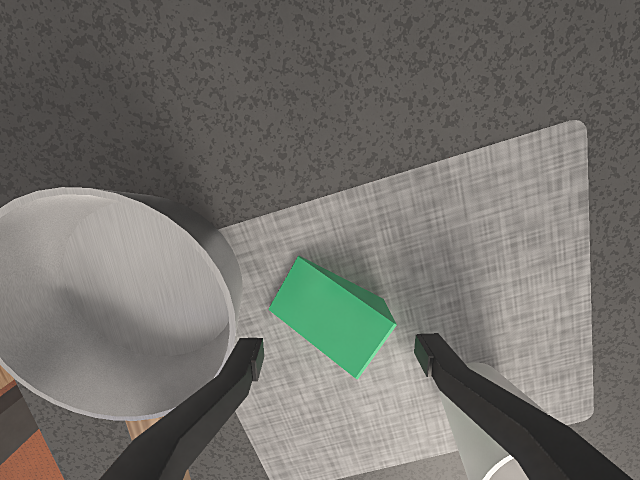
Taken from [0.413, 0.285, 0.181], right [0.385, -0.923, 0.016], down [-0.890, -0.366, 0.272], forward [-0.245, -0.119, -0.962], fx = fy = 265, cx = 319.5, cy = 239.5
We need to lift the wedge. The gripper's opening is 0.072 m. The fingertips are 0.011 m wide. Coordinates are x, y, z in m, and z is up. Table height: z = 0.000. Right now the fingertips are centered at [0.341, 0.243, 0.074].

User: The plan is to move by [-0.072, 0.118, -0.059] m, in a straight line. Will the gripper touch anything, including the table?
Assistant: Yes
